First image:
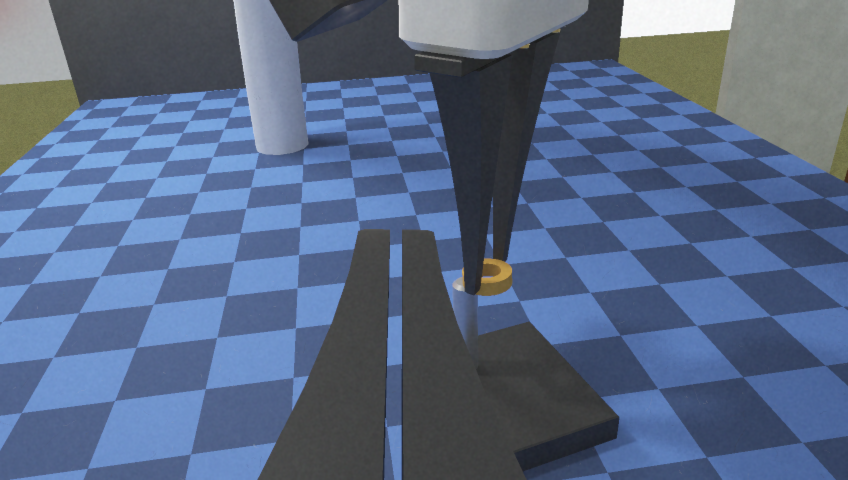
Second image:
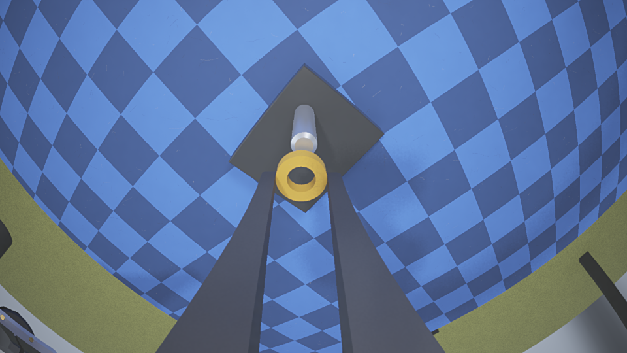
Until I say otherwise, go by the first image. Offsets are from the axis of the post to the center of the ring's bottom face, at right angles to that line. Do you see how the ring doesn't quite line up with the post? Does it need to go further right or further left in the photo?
It needs to go further left.

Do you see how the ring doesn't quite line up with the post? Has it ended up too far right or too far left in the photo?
It's ended up too far right.

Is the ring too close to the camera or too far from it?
Too close

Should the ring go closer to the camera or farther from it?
Farther

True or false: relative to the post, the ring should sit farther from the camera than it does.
True
